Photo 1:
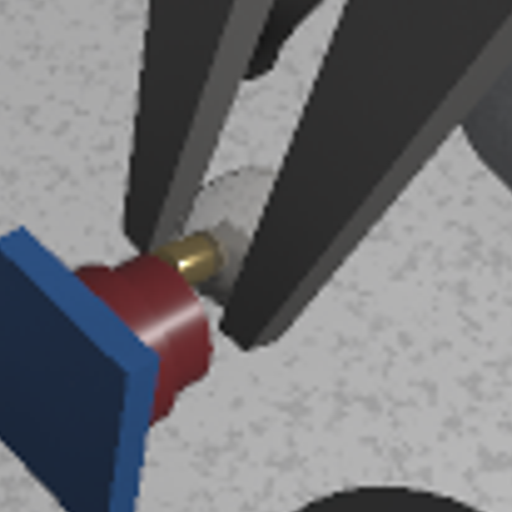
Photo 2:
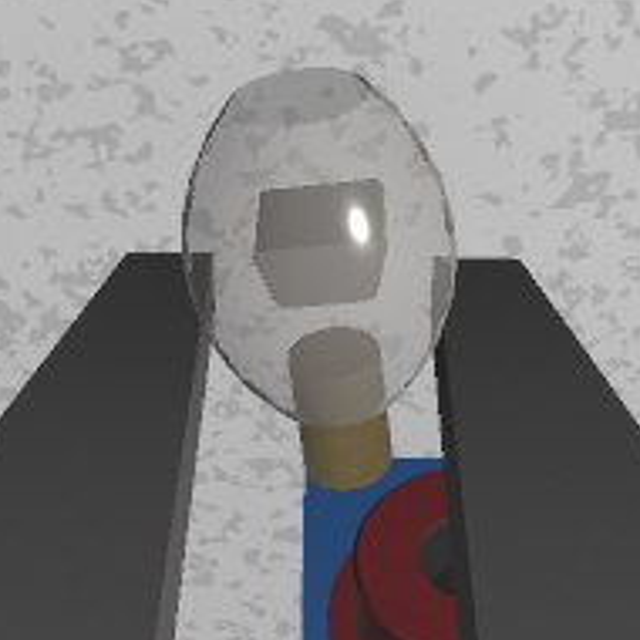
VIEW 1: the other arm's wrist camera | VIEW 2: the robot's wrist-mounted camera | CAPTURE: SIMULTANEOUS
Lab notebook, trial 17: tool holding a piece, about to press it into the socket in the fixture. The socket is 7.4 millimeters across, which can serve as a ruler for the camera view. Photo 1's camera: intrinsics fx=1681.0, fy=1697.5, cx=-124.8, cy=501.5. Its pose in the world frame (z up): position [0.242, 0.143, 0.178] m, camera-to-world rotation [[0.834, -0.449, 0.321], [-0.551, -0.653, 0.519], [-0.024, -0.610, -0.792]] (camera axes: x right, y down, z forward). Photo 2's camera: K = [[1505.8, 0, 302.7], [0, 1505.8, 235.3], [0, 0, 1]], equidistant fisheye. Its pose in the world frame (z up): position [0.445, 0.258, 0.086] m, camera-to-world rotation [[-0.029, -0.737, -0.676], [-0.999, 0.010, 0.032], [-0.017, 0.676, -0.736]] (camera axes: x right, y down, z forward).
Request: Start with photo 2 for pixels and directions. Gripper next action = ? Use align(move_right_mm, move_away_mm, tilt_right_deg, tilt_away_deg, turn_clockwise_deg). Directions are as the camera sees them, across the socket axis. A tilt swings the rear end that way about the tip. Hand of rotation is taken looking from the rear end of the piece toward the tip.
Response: align(9.3, -2.8, 7, -13, 0)
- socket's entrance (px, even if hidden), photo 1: [168, 317]
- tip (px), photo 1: [162, 272]
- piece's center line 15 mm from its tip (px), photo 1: [234, 241]
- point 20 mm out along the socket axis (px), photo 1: [286, 254]
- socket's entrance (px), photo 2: [471, 555]
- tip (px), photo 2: [348, 463]
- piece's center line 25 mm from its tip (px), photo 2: [306, 154]
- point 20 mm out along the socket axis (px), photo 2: [487, 377]
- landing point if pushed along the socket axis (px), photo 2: [349, 521]
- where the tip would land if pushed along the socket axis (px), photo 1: [121, 294]

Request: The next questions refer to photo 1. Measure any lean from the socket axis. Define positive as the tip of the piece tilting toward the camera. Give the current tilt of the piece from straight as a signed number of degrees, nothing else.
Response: 15

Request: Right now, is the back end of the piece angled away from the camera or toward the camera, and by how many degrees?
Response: Away from the camera, 15 degrees
